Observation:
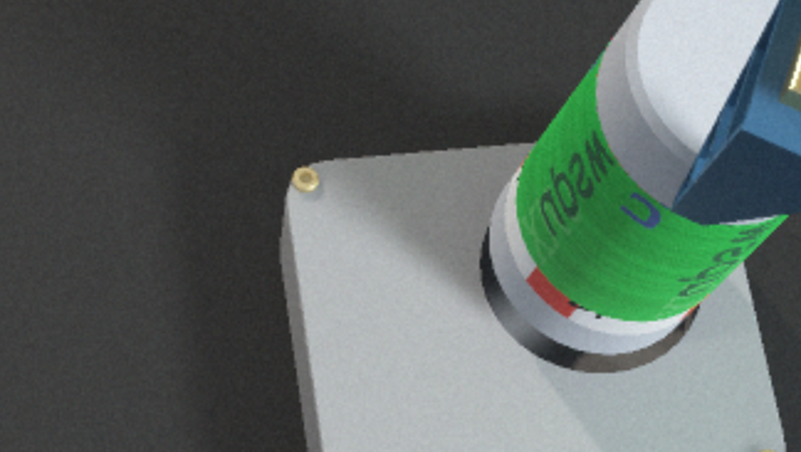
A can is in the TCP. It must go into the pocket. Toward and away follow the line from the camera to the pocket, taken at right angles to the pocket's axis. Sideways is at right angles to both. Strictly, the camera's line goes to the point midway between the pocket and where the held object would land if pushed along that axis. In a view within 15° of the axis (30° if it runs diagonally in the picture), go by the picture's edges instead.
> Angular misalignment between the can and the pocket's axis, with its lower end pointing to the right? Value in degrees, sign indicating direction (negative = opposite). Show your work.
Lower end at (592, 253)
50 mm back along its center line: (664, 169)
If it were straight, that would be at (629, 154)
The difference has a component of 38.3 px to the right
At about 4.51 px/mm, that's 38.3 / 4.51 = 8.5 mm
Its top leans asin(8.5 / 50) = 10° that way, so its lower end points to the left
=> -10
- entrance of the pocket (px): (591, 270)
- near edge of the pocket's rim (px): (556, 365)
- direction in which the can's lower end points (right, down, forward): [-0.21, 0.38, 0.90]
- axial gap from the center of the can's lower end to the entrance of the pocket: 5.6 mm
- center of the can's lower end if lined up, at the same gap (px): (595, 260)
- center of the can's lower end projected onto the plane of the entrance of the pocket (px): (588, 264)
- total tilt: 10°
